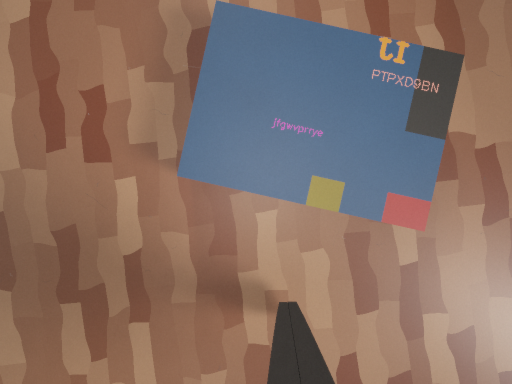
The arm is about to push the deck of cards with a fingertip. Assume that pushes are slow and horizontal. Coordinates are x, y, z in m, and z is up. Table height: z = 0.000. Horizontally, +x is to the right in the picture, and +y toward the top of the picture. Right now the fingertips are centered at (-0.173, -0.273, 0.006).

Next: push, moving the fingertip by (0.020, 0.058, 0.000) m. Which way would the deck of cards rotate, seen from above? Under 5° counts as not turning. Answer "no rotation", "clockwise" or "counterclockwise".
counterclockwise
